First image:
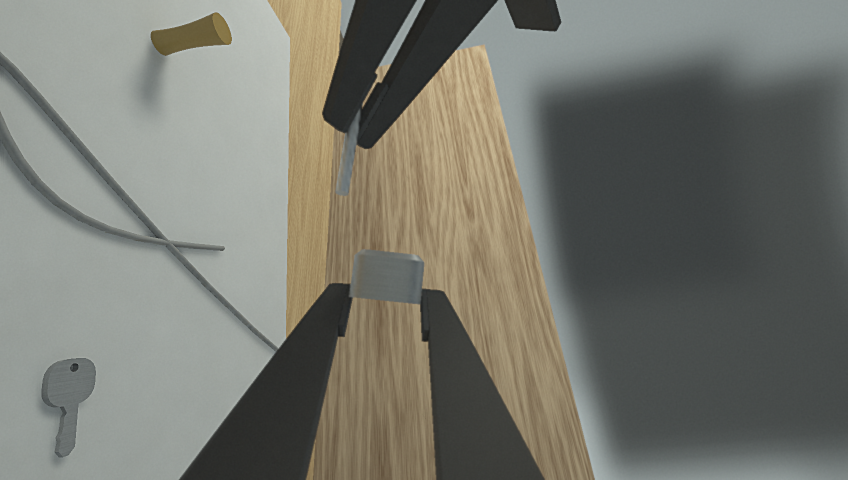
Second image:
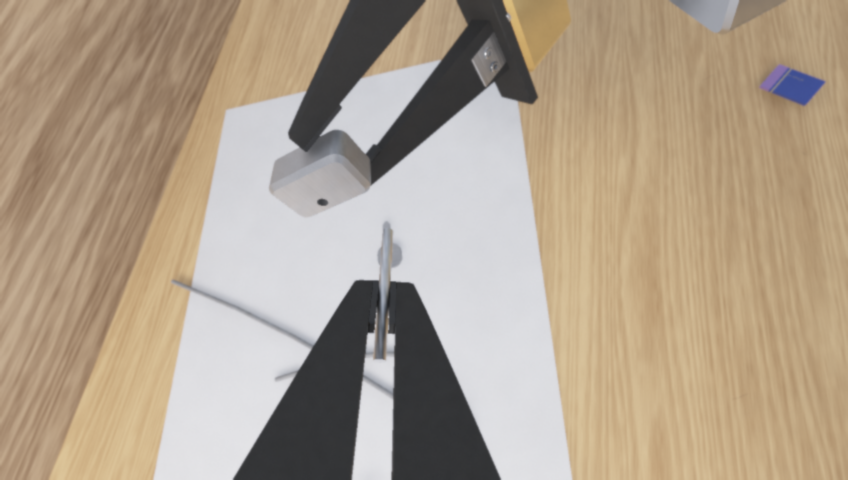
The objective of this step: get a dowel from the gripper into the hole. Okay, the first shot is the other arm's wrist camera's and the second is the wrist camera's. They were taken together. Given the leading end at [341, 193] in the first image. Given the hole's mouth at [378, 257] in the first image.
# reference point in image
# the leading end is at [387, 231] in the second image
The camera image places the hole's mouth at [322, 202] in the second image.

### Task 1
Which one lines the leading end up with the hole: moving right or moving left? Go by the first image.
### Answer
right
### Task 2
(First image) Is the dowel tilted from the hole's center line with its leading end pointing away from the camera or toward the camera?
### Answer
toward
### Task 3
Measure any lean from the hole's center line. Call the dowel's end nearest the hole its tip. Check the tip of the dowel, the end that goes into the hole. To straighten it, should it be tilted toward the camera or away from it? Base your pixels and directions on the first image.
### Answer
Away from it
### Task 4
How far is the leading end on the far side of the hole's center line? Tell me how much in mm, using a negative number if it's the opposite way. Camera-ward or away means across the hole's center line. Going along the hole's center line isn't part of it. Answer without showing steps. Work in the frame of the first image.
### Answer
-21.3
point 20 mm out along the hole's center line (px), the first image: [384, 206]
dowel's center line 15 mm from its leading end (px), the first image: [348, 152]
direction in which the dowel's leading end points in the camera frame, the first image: [-0.09, 0.96, -0.27]
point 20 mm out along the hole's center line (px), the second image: [318, 242]
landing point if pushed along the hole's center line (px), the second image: [386, 198]
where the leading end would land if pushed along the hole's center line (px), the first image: [334, 244]
